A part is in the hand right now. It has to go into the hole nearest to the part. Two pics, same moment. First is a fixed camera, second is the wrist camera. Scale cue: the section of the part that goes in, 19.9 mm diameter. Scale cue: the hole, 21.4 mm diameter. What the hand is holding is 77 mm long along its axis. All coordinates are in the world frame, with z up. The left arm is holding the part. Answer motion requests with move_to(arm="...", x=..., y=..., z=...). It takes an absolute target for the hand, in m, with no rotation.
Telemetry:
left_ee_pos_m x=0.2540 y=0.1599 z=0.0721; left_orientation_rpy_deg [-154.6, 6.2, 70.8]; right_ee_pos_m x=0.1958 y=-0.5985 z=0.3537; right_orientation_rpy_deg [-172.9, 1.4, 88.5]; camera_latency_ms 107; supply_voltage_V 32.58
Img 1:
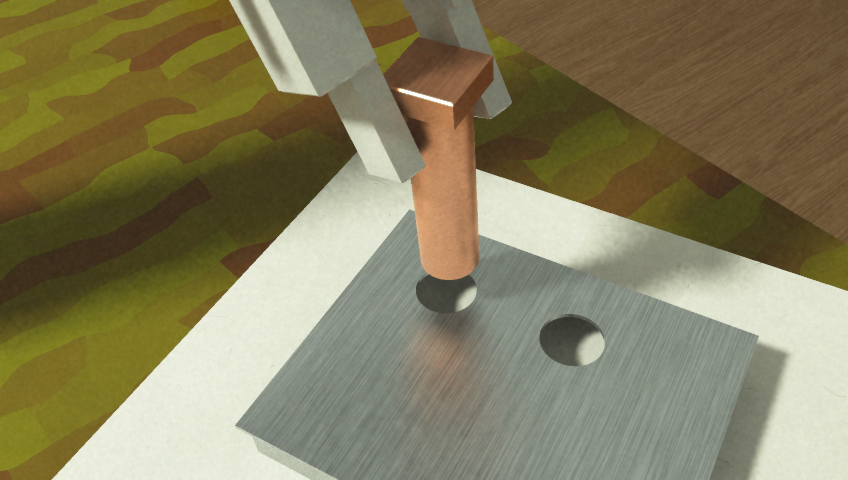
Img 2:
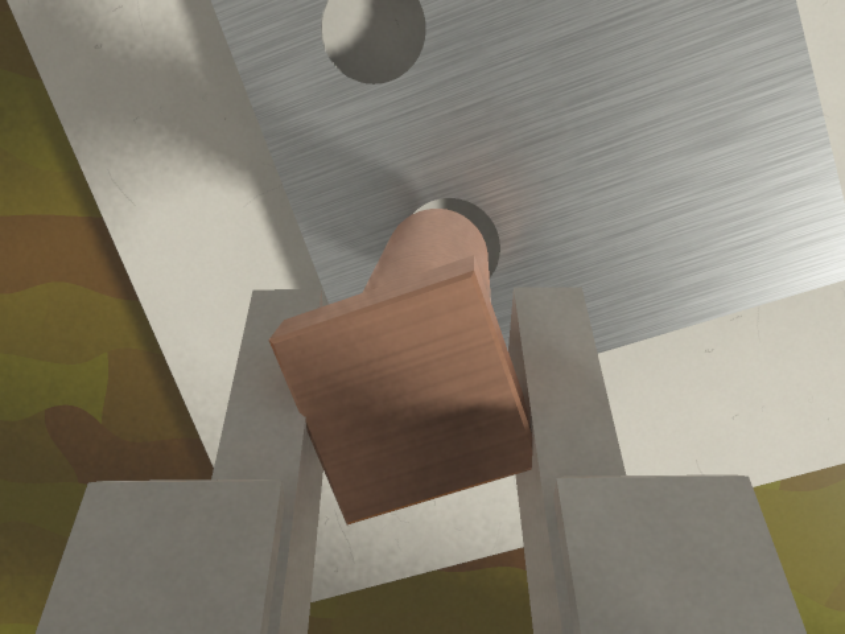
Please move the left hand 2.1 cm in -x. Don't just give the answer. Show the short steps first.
Now at x=0.2540 y=0.1599 z=0.0721
Move by x=-0.0210 y=0.0000 z=0.0000
x: 0.2540 - 0.0210 = 0.2330
y: 0.1599 + 0.0000 = 0.1599
z: 0.0721 + 0.0000 = 0.0721
Answer: move_to(arm="left", x=0.2330, y=0.1599, z=0.0721)
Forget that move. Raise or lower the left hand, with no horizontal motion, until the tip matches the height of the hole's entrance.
move_to(arm="left", x=0.2540, y=0.1599, z=0.0556)
